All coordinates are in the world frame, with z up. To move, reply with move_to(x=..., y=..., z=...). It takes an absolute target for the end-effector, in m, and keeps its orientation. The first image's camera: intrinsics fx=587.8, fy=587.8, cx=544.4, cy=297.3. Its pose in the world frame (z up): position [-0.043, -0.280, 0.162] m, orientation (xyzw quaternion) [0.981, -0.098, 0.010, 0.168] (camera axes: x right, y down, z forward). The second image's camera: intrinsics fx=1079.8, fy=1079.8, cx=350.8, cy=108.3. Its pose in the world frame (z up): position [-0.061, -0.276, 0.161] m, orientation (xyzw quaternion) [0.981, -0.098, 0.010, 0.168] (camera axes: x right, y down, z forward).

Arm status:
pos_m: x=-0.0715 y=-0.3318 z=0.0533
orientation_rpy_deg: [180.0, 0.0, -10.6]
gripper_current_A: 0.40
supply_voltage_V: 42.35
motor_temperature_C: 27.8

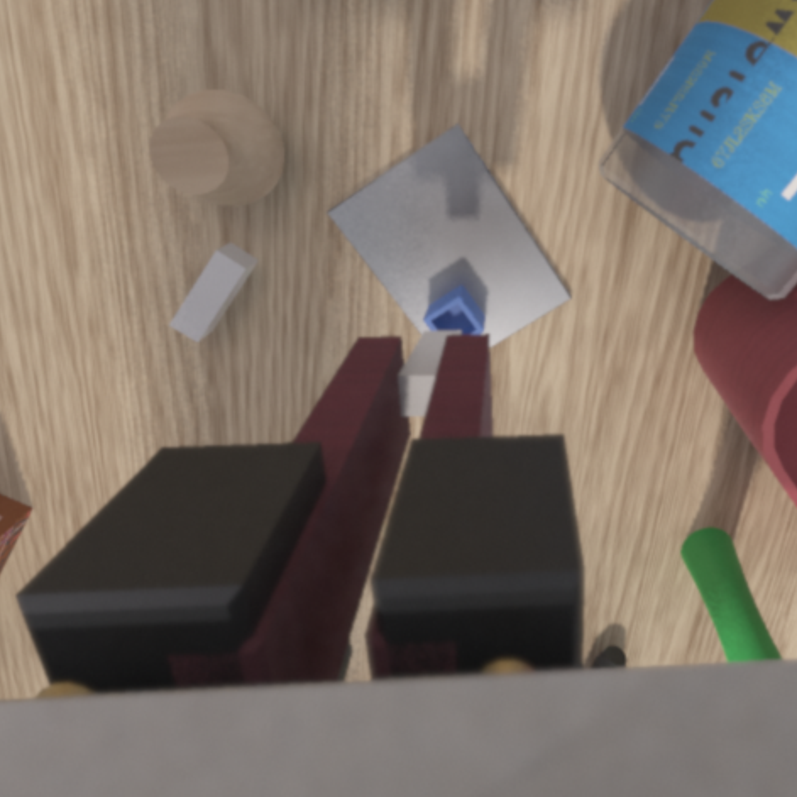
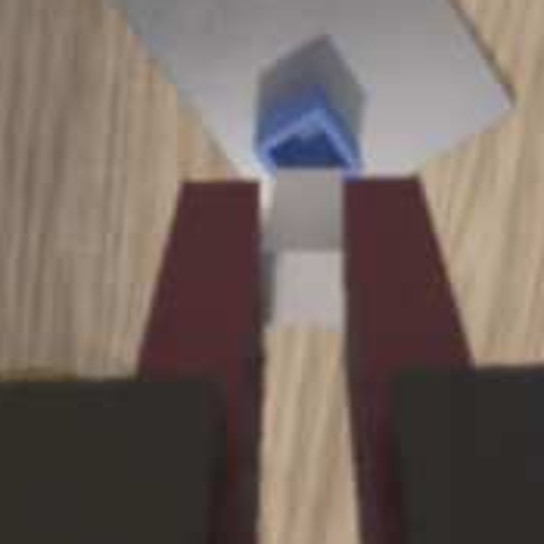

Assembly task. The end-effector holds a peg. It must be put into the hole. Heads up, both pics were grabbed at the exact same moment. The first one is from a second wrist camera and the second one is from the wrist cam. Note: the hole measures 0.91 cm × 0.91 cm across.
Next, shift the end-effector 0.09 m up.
move_to(x=-0.0715, y=-0.3318, z=0.1433)

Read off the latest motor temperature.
27.8 C
